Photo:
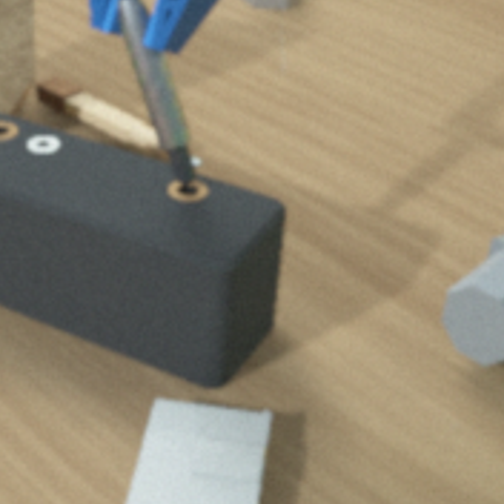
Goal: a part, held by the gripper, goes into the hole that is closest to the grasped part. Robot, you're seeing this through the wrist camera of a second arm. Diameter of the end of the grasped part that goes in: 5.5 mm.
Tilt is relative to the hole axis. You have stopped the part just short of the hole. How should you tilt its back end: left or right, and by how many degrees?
Right, 19°
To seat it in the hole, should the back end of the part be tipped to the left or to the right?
right
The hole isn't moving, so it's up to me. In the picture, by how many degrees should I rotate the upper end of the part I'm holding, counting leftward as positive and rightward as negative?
-19°
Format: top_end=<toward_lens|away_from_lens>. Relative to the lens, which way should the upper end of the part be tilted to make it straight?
top_end=toward_lens
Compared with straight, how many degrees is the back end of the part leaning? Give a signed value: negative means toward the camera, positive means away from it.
+10°
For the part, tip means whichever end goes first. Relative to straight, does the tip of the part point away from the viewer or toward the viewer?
toward
